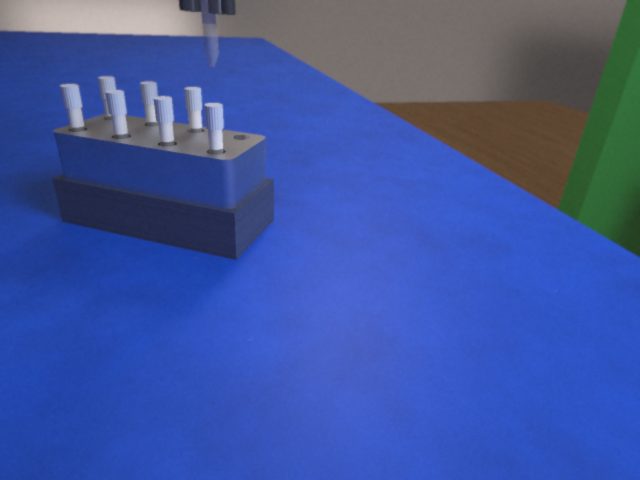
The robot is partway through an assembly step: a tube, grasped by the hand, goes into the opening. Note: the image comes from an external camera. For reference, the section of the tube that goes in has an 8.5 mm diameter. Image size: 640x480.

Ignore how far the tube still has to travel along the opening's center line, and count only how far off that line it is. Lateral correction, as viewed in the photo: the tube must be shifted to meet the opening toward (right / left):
Right
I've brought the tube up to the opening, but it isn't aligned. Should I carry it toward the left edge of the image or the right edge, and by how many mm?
The right edge, 16.4 mm
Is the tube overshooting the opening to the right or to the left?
left
